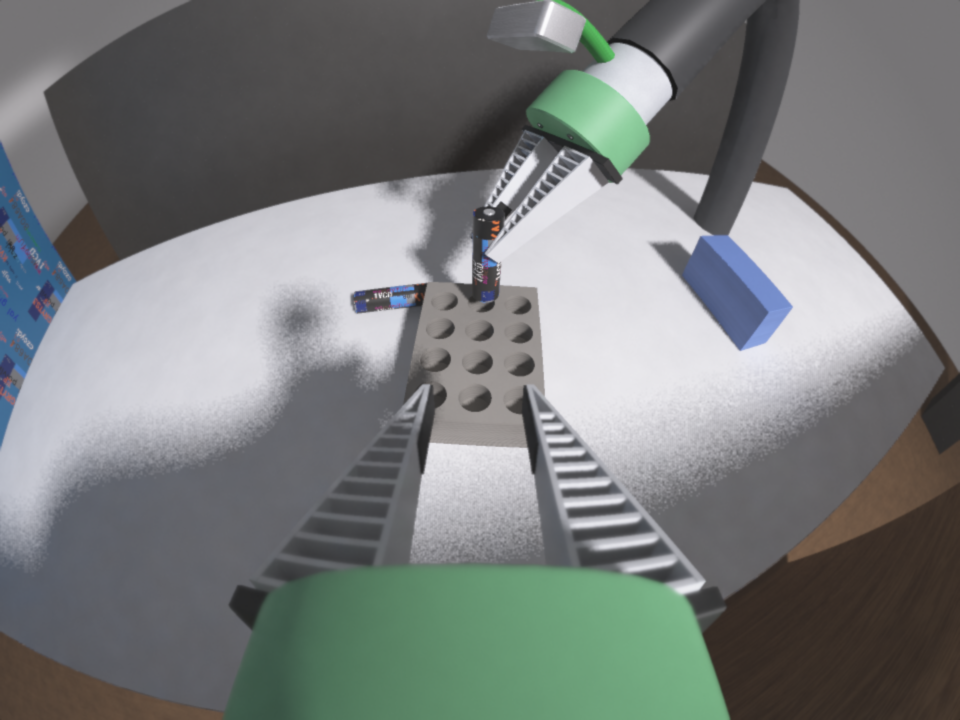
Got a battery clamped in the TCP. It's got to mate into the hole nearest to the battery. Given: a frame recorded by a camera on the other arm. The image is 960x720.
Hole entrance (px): (481, 302)
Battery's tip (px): (485, 293)
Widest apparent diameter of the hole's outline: 27 px
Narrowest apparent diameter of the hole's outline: 19 px
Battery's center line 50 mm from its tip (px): (487, 238)
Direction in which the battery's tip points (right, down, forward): [-0.02, 0.63, 0.78]
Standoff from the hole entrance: 9.7 mm
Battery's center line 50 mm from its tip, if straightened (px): (487, 240)
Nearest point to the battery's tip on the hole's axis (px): (481, 293)
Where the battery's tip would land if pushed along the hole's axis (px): (485, 302)
